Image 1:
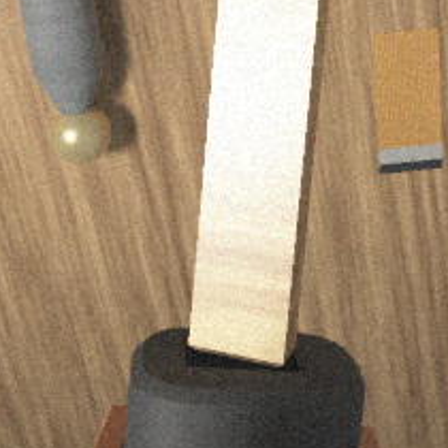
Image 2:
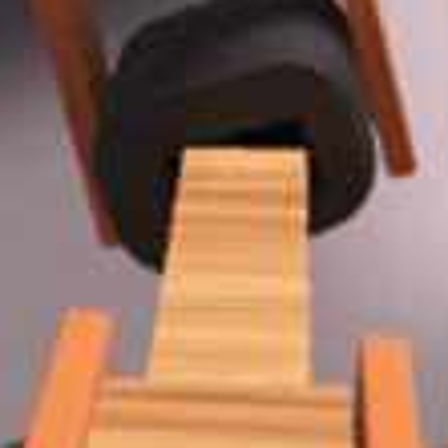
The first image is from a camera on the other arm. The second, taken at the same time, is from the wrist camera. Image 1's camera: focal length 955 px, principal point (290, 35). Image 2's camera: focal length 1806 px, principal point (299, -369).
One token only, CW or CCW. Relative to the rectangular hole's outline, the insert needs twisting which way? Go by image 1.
CCW
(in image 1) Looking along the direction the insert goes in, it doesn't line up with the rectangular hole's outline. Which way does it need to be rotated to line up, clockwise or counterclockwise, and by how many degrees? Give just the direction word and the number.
counterclockwise 21.0
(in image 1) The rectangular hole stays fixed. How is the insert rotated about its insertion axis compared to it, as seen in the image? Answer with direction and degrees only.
clockwise 21.0 degrees
